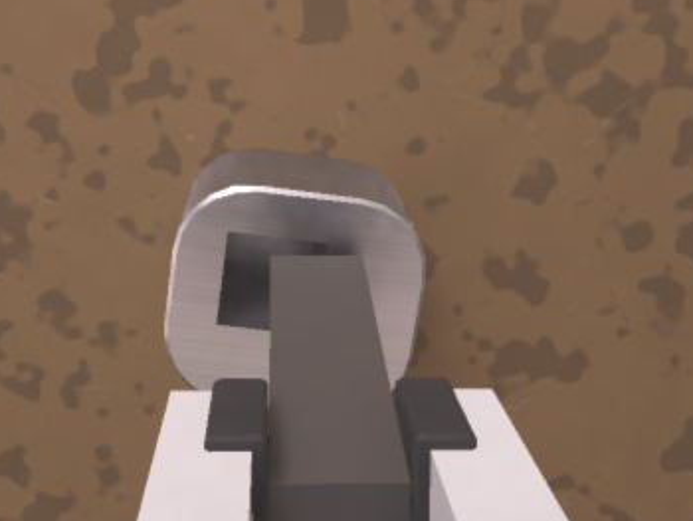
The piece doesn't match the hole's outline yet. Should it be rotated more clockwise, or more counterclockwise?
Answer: It should be rotated more clockwise.

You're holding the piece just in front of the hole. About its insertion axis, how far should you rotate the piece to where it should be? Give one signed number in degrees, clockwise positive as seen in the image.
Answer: +8°

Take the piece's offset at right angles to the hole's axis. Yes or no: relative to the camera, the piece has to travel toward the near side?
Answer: Yes

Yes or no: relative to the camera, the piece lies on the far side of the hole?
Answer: Yes

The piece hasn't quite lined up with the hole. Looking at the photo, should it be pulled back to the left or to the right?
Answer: It should be pulled back to the left.

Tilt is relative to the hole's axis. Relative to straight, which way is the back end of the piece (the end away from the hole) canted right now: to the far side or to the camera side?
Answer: Far side

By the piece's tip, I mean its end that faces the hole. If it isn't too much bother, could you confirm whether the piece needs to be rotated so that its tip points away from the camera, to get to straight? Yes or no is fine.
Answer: Yes

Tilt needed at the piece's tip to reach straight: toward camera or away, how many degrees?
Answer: Away, 5°
